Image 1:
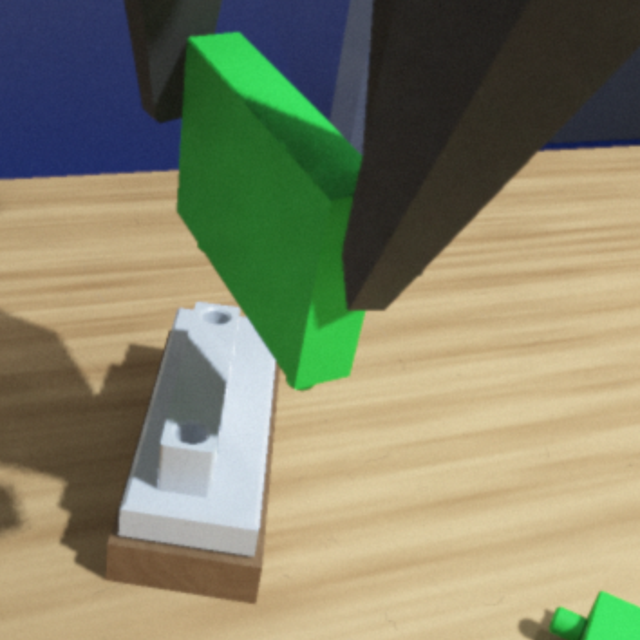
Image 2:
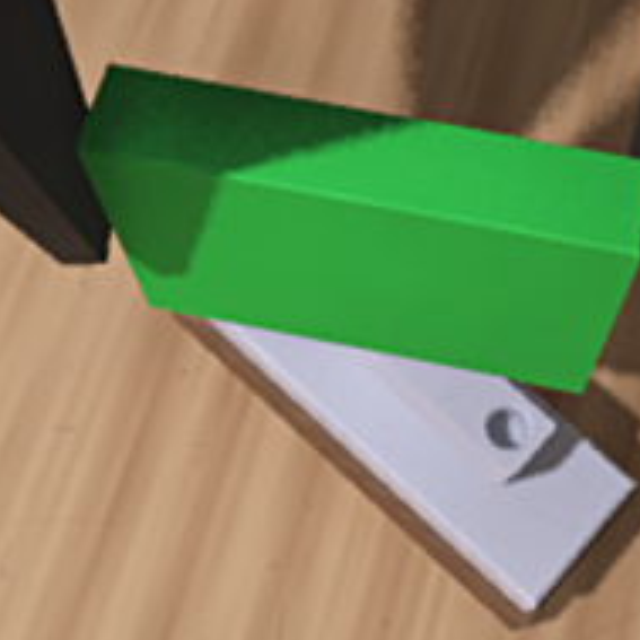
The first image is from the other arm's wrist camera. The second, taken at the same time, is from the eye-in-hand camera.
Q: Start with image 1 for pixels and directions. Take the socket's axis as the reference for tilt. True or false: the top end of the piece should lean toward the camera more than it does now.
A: False
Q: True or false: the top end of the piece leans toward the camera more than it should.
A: True
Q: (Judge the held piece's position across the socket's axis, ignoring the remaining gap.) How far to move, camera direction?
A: 1.0 mm away from the camera.
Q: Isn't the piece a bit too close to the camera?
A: Yes
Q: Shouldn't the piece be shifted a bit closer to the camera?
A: No
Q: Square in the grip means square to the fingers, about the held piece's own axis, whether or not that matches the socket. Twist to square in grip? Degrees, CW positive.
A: -13°
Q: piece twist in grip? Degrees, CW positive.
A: +13°
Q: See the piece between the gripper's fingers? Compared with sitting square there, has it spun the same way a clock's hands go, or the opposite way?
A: It has spun the same way as a clock's hands, by 13°.
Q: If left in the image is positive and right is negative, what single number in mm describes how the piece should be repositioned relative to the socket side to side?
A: +8.4 mm
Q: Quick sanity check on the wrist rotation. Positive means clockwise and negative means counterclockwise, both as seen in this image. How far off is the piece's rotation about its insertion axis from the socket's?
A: -29°
